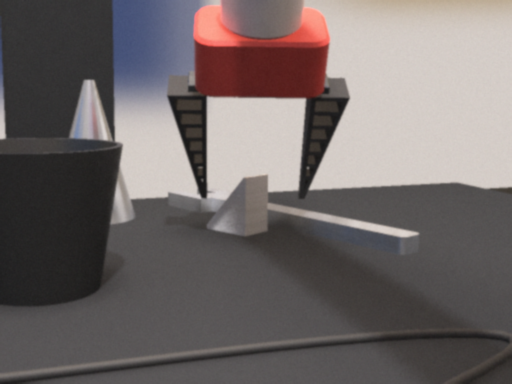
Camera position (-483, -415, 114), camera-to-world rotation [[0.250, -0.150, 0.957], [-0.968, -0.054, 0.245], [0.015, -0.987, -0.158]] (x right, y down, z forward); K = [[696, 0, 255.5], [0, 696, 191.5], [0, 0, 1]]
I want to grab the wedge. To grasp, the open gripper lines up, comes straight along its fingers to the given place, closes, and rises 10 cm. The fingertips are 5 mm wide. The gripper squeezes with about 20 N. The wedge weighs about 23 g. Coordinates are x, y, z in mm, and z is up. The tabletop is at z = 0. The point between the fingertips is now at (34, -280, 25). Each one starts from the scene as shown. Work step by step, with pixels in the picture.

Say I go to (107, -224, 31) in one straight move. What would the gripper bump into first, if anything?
Path of the gripper's tip: (252, 197) to (213, 173)
Height above the table: 25 mm to 31 mm
Nothing is in the way.
Answer: Nothing

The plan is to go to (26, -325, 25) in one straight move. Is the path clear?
Path of the gripper's tip: (252, 197) to (307, 201)
Height above the table: 25 mm to 25 mm
After 20 mm, a finger hits the wedge at (230, 200).
Answer: No

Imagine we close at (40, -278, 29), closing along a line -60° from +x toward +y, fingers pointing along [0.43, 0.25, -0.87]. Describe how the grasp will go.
Open fingertips: (208, 190) and (295, 188)
Their height above the table: 29 mm
Way in: clear.
Between the pads: nothing. They close 3 mm to the side of it.
Answer: The fingers miss it, and close on air.

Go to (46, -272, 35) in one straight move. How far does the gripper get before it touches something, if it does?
Path of the gripper's tip: (252, 197) to (246, 181)
Height above the table: 25 mm to 35 mm
Nothing is in the way.
Answer: All the way

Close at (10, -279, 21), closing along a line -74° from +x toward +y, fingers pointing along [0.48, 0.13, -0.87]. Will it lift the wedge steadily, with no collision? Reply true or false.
Open fingertips: (195, 205) and (290, 206)
Their height above the table: 21 mm
Way in: clear.
The fingers overlap it by 17 mm from their tips.
They meet a corner or a slope.
That's too steep for friction to hold.
Answer: false
